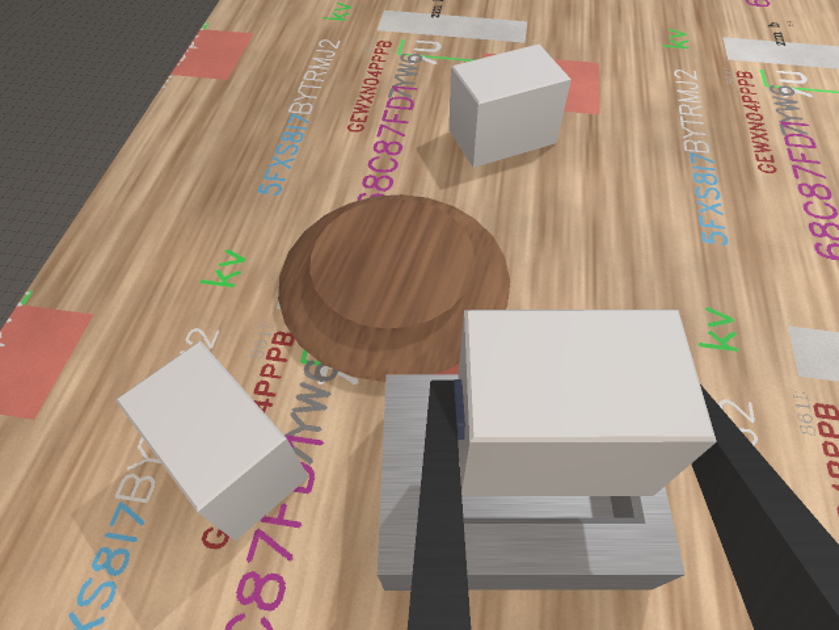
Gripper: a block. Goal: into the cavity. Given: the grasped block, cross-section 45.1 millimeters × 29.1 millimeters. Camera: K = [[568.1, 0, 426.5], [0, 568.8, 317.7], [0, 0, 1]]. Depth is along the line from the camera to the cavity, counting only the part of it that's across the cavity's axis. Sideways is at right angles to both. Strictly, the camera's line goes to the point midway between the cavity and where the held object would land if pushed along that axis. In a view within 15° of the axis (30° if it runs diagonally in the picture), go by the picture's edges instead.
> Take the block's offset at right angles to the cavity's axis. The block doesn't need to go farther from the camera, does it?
Yes, it does.
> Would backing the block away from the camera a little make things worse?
No
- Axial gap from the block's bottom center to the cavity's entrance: 0.0258 m
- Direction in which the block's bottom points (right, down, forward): [0.01, 0.54, 0.84]
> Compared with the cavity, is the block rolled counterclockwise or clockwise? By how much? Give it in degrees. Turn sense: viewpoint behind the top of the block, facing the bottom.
0°
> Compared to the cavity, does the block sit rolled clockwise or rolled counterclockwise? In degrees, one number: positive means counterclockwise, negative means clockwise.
0
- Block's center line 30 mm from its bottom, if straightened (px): [575, 384]
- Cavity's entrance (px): [539, 456]
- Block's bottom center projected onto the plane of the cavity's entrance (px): [533, 471]
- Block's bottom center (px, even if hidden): [549, 438]
